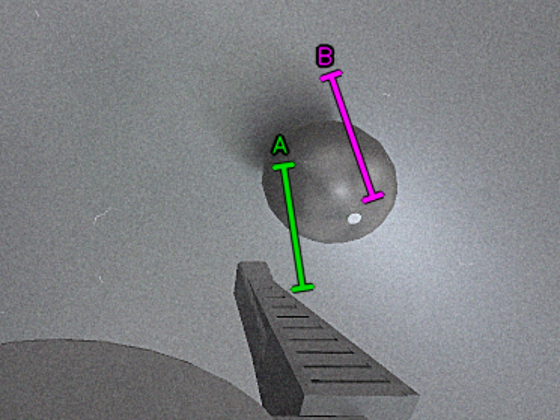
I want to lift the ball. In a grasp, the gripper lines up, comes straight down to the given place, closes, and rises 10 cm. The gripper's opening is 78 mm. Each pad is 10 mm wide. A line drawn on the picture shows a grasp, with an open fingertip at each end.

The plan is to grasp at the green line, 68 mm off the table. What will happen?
The fingers miss it, and close on air.
